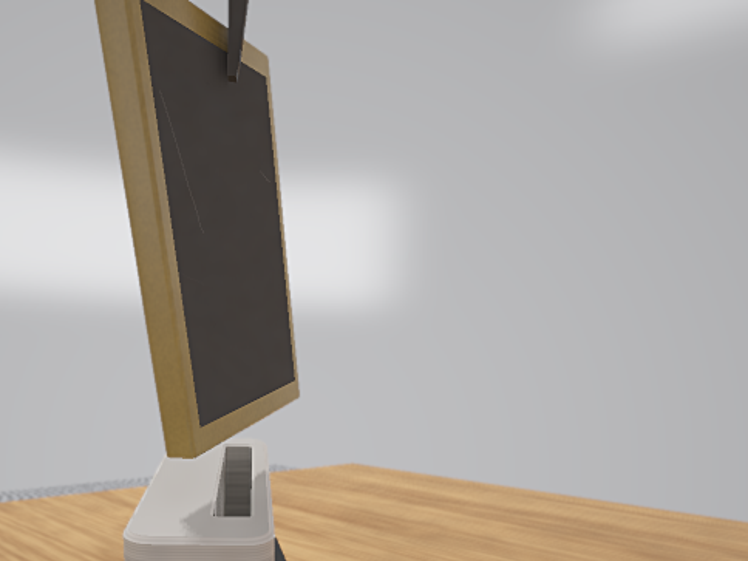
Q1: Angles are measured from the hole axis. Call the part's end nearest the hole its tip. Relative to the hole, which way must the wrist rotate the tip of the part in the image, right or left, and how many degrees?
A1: Left, 8 degrees

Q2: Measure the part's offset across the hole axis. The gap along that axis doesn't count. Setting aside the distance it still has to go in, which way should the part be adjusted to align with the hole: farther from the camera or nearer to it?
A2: Farther

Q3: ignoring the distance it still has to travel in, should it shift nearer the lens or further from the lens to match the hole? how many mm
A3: further from the lens, 3.6 mm

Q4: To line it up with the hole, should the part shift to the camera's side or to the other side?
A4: the other side

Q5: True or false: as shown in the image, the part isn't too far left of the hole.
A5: True

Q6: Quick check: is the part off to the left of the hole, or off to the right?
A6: It's off to the right.
